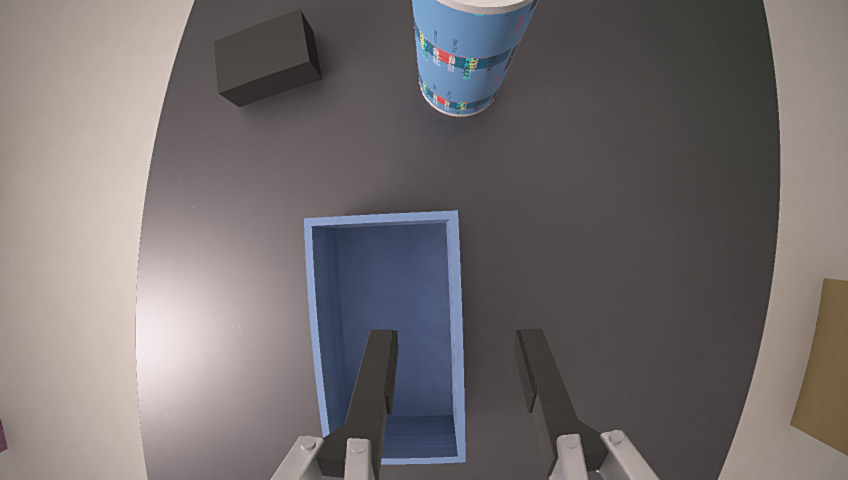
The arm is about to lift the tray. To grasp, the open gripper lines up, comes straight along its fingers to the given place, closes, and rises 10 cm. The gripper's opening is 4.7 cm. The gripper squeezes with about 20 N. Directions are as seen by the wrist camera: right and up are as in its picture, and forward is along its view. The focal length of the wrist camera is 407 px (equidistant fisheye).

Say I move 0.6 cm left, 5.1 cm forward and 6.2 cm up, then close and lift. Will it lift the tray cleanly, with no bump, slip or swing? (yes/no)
no
